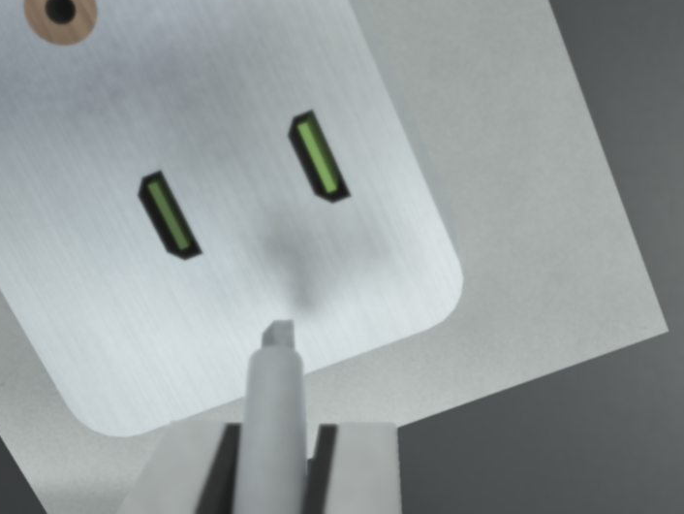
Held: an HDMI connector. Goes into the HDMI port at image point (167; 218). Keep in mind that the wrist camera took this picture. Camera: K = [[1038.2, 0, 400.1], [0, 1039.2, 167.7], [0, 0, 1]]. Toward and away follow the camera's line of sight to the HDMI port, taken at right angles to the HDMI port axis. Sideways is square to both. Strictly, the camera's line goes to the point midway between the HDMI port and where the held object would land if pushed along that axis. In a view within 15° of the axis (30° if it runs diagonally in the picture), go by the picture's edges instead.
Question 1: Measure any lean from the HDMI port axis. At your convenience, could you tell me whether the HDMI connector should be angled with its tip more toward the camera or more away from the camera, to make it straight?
Away
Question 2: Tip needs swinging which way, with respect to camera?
Away from the camera.
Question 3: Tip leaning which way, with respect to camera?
Toward the camera.
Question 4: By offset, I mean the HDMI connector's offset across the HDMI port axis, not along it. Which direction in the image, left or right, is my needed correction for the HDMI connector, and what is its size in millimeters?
Left, 23 mm
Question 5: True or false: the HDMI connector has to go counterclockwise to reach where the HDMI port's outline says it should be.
True.
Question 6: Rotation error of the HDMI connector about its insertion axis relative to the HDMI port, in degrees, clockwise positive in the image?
+22
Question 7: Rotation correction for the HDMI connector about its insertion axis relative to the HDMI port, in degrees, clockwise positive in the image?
-22
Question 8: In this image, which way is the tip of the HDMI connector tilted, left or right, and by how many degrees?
Left, 7 degrees
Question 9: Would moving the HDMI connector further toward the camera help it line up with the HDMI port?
Yes
